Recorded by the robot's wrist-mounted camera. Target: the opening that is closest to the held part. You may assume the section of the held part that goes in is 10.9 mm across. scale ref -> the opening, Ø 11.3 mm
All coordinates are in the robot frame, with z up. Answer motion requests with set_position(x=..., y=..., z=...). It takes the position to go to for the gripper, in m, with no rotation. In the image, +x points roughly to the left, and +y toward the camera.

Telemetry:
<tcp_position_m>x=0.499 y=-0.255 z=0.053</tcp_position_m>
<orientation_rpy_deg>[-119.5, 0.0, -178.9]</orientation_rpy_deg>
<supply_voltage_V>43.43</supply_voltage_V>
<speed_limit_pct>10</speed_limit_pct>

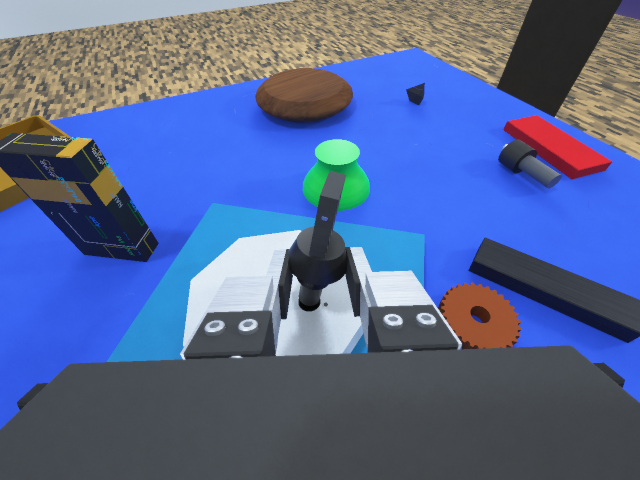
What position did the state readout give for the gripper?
x=0.499 y=-0.255 z=0.053
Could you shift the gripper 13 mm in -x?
set_position(x=0.486, y=-0.255, z=0.053)
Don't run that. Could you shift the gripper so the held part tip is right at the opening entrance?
set_position(x=0.499, y=-0.253, z=0.052)
